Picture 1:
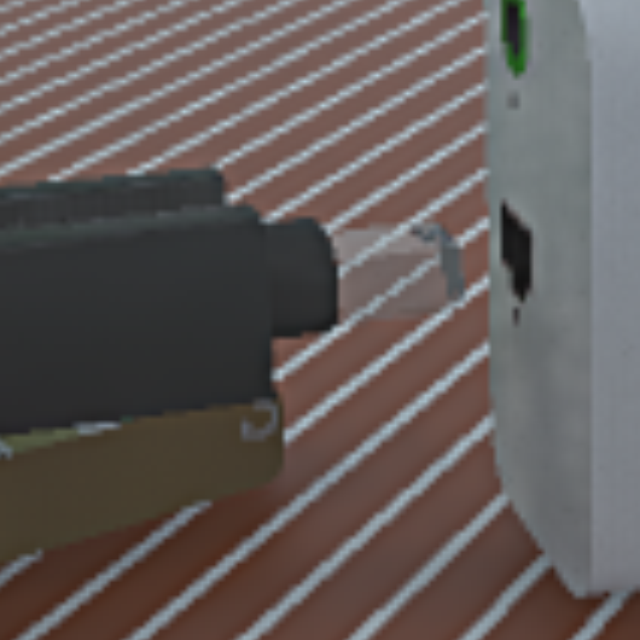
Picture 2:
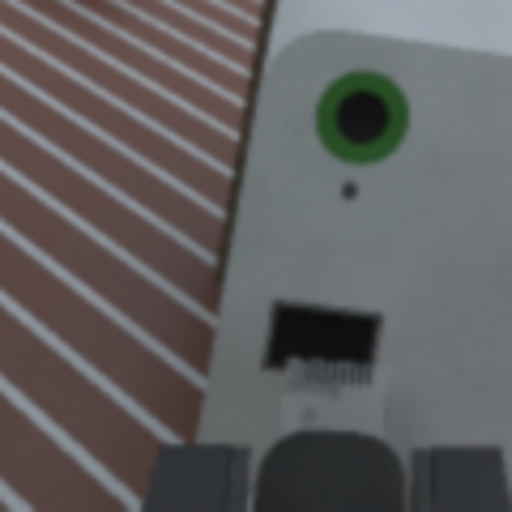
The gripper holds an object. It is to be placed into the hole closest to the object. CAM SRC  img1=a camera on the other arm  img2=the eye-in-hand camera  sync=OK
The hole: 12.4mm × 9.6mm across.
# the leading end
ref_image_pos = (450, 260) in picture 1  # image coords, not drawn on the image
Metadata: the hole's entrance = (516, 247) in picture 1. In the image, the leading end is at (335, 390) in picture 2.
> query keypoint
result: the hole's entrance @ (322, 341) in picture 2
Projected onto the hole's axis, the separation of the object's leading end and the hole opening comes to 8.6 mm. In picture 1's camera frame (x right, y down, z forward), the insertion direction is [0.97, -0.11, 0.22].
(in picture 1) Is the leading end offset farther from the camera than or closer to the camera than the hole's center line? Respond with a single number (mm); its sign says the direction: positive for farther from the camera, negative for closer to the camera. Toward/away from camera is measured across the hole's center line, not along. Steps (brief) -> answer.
Picture 1: leading end at (450, 260), hole at (516, 247)
Picture 2: leading end at (335, 390), hole at (322, 341)
Let g be the gap along the axis, d the offset away from picture 1's camera, and s the offset downward in picture 1
s ≈ 0.6 mm
In picture 1 it looks 7.8 mm out along the axis: 0.96 g + 0.26 d = 7.8
In picture 2 it looks 1.9 mm across the axis (right is positive): -0.97 d + 0.25 s = 1.9
Solving: g = 8.6 mm, d = -1.8 mm
Answer: -1.8

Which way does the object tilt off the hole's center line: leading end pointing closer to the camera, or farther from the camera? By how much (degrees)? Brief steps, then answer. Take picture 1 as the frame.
If it were straight, the object would be seen about 76° from end-on
It's seen about 76° from end-on
Its tail end leans 76 - 76 = 0°
Answer: 0°

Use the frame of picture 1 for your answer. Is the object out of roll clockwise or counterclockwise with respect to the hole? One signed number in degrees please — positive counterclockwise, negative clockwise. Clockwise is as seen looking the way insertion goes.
+3
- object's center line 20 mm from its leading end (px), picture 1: (283, 278)
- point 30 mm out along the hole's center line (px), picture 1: (268, 274)
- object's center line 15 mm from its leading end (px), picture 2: (330, 487)
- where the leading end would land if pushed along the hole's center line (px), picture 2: (338, 343)
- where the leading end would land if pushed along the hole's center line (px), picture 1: (521, 252)
